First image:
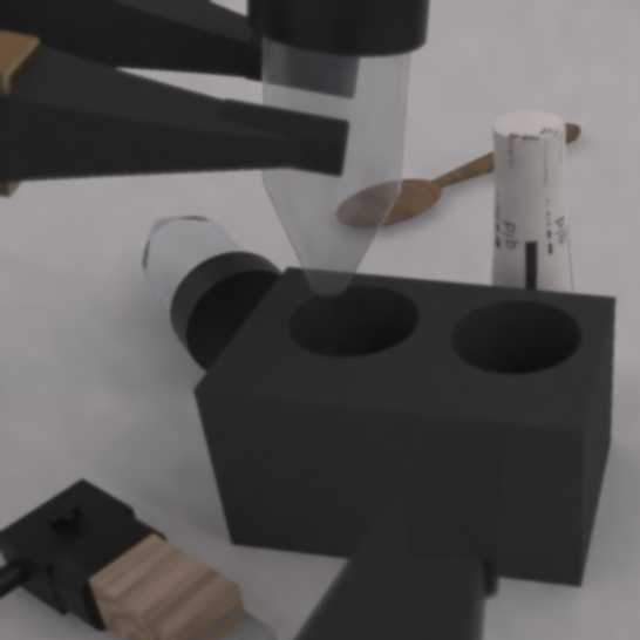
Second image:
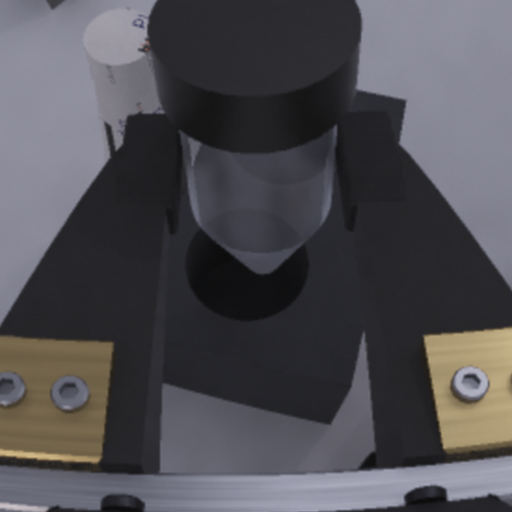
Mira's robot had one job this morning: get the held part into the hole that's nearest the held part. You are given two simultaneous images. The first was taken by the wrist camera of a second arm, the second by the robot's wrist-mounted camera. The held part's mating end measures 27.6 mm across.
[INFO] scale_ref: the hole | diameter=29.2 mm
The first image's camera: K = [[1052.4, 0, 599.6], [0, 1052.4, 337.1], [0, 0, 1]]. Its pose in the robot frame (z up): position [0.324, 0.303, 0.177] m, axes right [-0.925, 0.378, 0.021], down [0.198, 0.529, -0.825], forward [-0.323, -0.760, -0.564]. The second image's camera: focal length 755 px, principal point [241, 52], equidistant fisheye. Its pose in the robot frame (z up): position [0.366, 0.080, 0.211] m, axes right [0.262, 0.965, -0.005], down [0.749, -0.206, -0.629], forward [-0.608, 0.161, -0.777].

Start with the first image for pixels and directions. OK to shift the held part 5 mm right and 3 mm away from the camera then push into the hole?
No. Tilt the held part's top 9° left, pivoting on its tip. Then make that move, and push it straight in.
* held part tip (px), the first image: [328, 287]
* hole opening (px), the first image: [354, 319]
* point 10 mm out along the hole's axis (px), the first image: [349, 281]
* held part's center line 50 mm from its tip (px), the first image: [337, 62]
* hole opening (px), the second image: [247, 262]
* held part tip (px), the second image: [263, 260]
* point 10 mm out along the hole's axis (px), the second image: [247, 245]
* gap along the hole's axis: 11 mm
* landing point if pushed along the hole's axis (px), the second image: [262, 279]
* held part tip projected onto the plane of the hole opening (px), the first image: [334, 329]
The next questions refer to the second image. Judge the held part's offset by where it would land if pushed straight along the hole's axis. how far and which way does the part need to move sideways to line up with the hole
4 mm left
